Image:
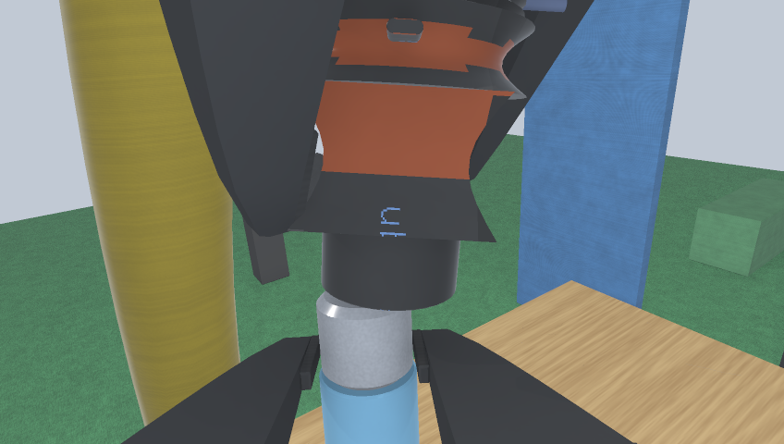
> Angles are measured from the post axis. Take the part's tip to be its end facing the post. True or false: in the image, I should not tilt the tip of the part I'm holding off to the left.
True
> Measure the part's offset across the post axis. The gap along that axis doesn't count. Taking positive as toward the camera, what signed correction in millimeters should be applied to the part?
-3 mm
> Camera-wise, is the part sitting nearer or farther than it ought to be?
nearer
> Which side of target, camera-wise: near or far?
Near.
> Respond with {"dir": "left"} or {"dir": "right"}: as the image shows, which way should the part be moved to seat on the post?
{"dir": "left"}
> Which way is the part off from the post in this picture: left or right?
right
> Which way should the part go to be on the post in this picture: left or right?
left
